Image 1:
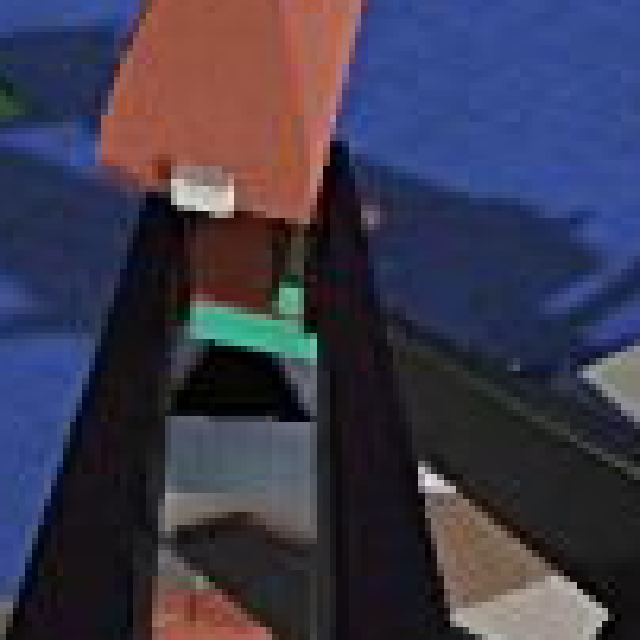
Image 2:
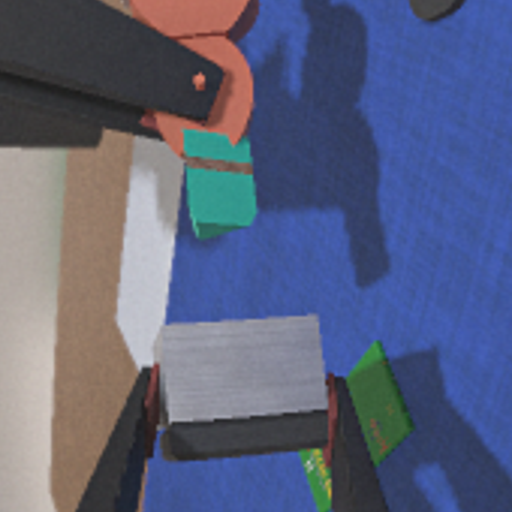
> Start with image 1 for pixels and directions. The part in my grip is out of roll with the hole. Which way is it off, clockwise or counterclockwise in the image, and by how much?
Clockwise, by 11°.
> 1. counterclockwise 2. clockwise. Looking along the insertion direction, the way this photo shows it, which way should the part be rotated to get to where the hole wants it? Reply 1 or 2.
1
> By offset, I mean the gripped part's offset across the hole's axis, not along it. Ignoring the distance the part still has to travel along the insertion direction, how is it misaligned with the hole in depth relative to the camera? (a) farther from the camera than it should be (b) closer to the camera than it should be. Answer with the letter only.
b
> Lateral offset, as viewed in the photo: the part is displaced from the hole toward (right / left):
Right
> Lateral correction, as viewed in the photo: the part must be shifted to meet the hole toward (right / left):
Left
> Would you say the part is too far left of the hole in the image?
No
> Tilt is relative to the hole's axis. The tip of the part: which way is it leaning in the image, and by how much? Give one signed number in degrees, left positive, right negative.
-2°
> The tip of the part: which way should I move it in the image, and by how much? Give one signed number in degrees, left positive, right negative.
2°
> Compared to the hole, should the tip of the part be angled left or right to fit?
Left.
